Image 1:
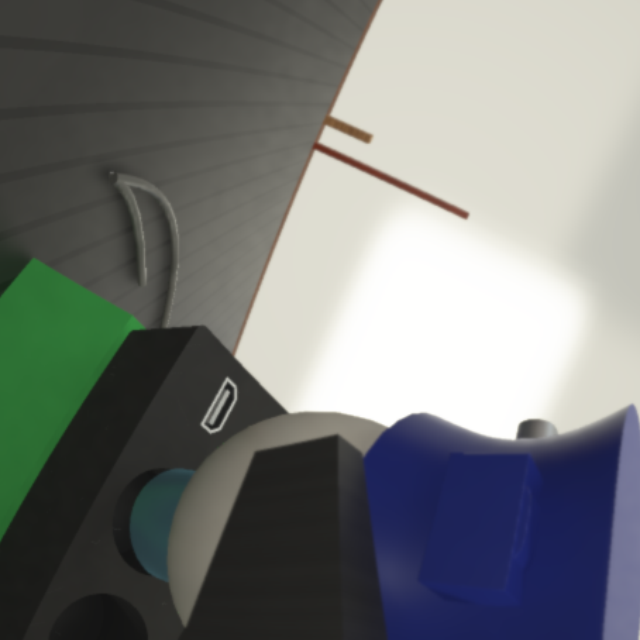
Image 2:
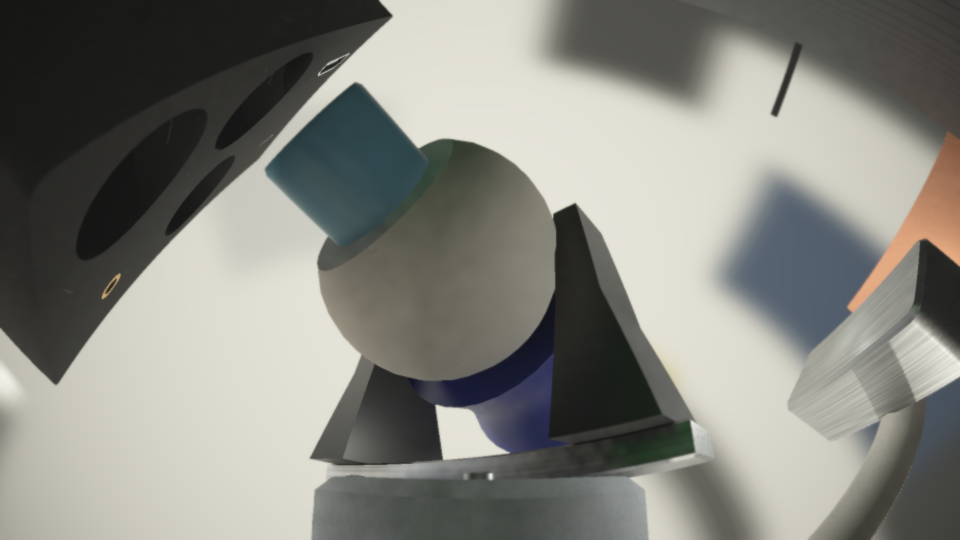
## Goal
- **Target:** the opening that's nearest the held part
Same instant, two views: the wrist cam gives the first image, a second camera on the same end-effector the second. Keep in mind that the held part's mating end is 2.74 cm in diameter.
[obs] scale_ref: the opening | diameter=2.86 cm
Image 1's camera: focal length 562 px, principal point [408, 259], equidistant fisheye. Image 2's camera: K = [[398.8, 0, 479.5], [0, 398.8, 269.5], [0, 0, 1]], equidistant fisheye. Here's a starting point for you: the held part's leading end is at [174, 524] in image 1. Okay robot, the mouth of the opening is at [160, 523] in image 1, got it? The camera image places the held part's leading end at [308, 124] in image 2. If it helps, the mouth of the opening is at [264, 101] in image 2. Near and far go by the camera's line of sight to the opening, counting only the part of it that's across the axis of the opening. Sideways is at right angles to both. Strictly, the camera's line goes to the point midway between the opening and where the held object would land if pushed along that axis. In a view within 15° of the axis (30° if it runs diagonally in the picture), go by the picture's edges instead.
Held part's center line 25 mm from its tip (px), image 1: [251, 545]
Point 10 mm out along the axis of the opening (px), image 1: [184, 531]
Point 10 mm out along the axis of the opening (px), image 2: [294, 133]
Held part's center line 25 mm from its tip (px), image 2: [386, 206]
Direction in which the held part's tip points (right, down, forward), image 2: [-0.58, -0.63, -0.51]
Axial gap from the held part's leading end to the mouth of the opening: 11.1 mm
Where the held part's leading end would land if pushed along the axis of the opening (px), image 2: [274, 88]
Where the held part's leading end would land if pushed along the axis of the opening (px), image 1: [149, 515]
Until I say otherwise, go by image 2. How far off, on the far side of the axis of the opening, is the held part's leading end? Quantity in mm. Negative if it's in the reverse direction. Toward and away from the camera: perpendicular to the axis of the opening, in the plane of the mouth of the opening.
-2.4
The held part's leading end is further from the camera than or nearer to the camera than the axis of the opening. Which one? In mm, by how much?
Nearer, 2.4 mm
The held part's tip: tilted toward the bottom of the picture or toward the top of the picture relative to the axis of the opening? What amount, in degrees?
0°
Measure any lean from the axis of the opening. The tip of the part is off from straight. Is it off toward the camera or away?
toward
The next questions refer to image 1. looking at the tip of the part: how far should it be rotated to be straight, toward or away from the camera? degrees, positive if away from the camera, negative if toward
+3°
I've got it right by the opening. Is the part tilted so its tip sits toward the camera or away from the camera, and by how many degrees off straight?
Tip toward the camera, 3°
